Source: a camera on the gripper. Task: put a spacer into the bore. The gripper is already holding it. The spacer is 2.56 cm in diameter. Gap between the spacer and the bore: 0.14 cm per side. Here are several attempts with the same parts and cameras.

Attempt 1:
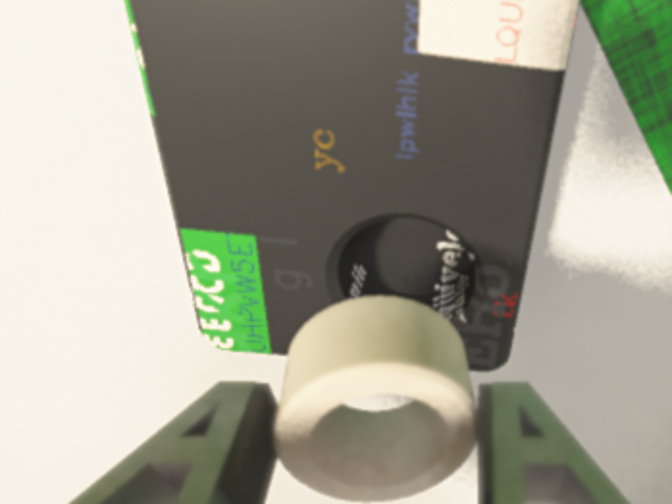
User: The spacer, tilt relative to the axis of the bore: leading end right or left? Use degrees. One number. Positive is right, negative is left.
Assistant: -9

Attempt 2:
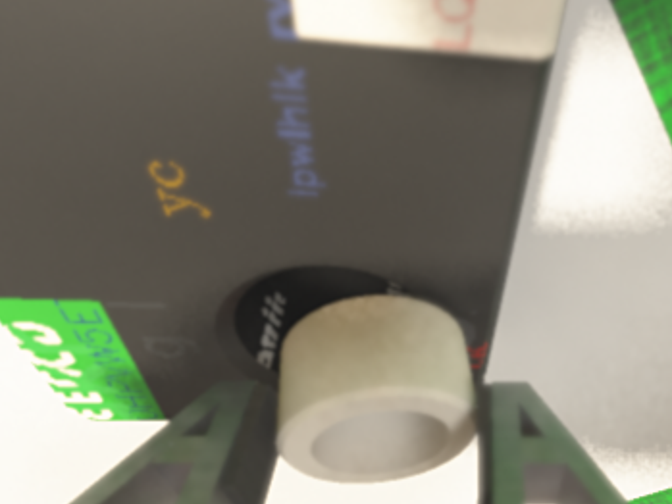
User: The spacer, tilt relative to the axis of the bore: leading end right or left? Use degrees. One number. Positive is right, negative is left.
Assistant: -7

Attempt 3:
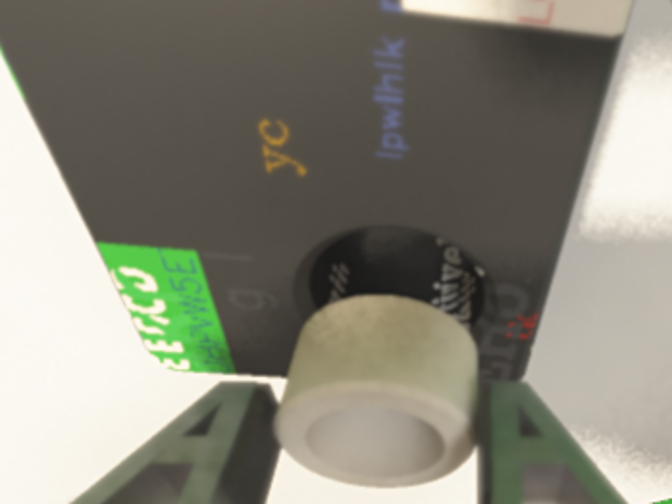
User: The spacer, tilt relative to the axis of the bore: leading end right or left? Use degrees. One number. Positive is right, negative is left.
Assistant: 0

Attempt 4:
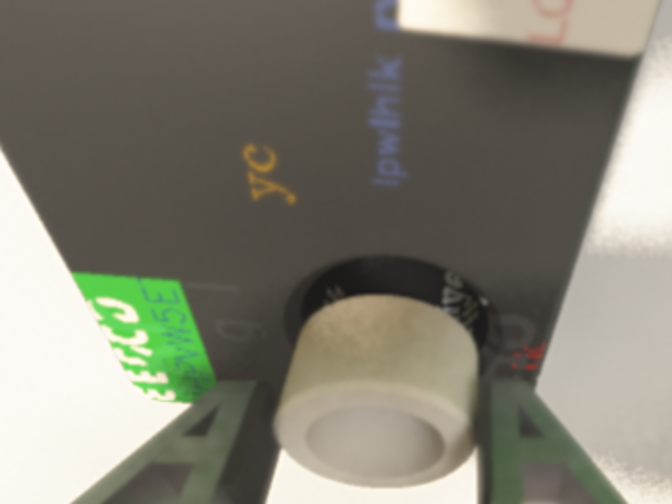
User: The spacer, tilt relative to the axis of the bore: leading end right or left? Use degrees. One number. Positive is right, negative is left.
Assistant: 0
